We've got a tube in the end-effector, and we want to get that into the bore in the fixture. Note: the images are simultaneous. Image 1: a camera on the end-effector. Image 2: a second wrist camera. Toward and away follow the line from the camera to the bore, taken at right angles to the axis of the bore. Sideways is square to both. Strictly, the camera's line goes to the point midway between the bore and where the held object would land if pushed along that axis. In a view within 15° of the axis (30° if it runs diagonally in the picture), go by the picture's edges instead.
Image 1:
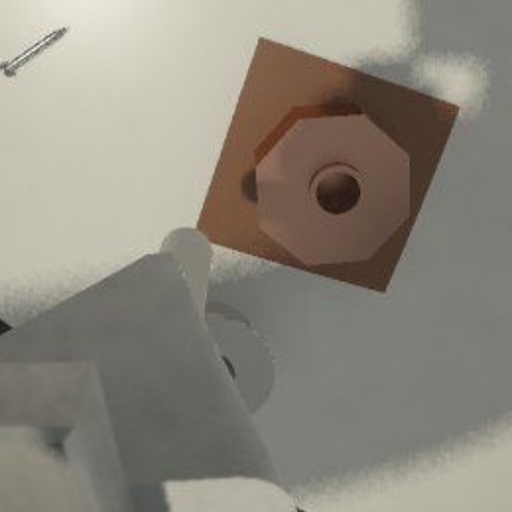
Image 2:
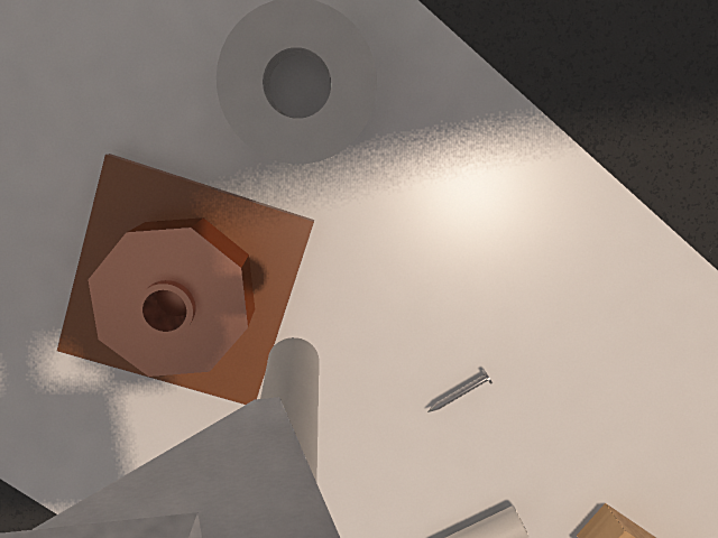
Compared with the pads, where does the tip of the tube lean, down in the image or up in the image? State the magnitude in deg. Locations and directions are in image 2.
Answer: 5° up
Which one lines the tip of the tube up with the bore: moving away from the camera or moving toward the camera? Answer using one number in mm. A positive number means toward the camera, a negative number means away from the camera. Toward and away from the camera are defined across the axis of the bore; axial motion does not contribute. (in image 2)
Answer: -20.0
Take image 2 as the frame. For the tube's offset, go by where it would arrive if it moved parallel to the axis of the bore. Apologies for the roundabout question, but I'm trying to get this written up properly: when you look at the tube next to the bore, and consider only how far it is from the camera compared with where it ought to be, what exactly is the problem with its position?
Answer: It's too close to the camera
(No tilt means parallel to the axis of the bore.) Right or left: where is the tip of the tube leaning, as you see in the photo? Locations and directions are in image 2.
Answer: left
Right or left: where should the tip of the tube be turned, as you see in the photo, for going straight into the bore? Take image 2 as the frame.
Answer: right
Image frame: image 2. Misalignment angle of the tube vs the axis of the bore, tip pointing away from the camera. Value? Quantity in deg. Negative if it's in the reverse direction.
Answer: -3
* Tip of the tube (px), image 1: (186, 252)
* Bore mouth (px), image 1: (338, 193)
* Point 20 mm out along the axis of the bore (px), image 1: (347, 215)
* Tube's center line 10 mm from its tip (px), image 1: (182, 266)
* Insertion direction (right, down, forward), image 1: [-0.02, -0.20, 0.98]
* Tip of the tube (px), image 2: (293, 361)
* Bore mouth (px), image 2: (164, 311)
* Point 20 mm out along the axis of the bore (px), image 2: (146, 331)
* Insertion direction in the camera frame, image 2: [-0.05, -0.23, 0.97]
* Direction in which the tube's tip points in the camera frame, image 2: [-0.05, -0.30, 0.95]
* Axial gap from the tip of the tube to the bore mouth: 44.8 mm
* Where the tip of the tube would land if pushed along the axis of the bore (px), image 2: (301, 308)
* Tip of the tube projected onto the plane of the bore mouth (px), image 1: (197, 194)
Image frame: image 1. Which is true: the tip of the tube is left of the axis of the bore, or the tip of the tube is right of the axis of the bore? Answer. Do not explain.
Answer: Left
